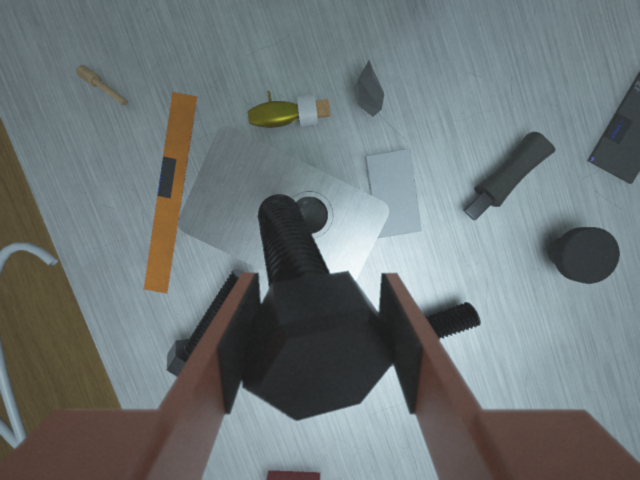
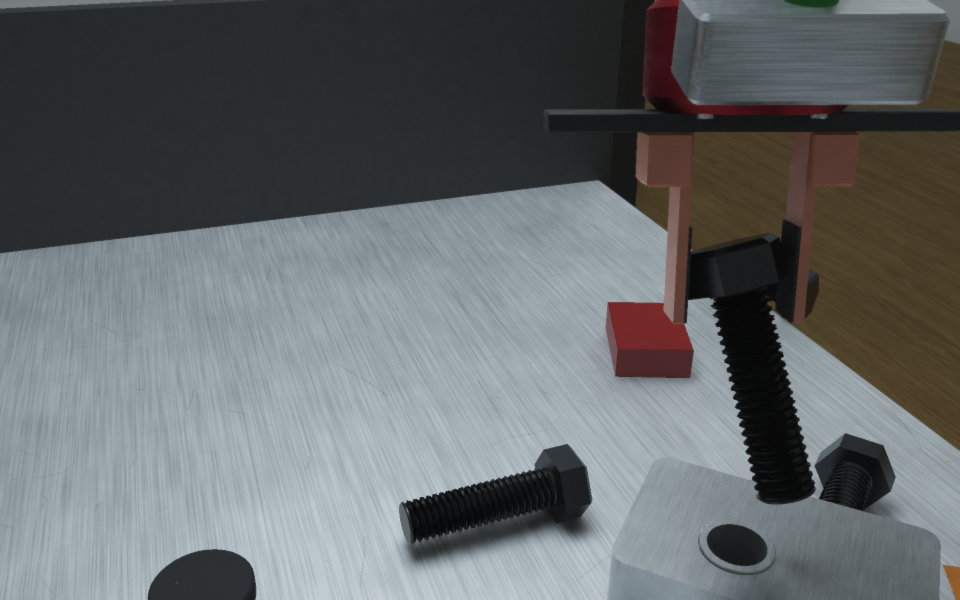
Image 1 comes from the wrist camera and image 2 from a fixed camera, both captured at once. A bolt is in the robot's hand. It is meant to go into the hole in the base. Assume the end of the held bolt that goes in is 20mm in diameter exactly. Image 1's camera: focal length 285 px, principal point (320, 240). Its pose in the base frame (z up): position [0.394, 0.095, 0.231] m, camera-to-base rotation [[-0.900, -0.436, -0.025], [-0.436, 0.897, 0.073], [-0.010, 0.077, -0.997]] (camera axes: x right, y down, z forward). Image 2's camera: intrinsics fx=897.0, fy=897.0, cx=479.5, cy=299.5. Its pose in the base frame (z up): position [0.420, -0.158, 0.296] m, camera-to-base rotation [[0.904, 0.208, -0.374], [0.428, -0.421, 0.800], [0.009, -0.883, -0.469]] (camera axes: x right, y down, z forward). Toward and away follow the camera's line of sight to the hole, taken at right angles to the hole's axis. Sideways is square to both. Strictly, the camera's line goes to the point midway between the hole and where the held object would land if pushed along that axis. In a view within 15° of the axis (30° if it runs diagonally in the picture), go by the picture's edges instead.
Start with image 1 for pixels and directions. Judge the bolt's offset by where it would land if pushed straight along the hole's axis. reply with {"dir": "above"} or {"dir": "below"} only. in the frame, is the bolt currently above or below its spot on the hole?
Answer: {"dir": "above"}
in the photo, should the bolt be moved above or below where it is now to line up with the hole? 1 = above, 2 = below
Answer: 2
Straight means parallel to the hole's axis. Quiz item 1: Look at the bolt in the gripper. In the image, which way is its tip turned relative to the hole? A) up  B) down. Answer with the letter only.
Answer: A
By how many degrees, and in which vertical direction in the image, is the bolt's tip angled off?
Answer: 24° up
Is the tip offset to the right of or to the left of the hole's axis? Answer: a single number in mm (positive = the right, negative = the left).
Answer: -13.4
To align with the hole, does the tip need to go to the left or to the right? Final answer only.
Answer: right
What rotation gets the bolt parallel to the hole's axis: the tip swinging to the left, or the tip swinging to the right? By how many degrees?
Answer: right, 15°
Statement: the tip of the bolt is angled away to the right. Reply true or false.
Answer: false
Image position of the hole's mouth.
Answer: (309, 215)
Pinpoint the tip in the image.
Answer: (278, 213)
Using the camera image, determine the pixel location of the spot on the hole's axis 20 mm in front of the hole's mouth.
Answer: (307, 214)
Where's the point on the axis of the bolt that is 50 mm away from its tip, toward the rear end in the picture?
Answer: (297, 274)
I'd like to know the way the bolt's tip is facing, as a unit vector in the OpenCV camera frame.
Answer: [-0.24, -0.48, 0.84]
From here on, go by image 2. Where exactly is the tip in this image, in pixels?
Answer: (786, 494)
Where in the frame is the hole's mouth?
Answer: (736, 544)
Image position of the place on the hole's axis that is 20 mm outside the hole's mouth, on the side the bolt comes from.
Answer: (745, 500)
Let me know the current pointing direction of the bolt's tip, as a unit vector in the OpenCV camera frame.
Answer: [0.25, 0.97, 0.05]
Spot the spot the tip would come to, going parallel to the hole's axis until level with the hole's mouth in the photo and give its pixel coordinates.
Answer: (775, 546)
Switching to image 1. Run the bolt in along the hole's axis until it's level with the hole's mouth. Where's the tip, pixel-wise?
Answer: (285, 213)
